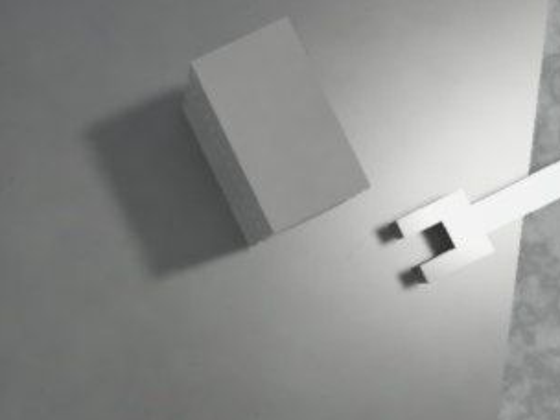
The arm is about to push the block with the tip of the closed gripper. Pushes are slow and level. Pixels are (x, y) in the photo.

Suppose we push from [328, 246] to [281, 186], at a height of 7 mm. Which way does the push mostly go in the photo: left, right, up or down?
up

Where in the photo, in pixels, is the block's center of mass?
[266, 143]

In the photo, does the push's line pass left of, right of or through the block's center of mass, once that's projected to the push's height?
Through it

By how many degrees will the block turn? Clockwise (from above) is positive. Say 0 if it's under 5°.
0
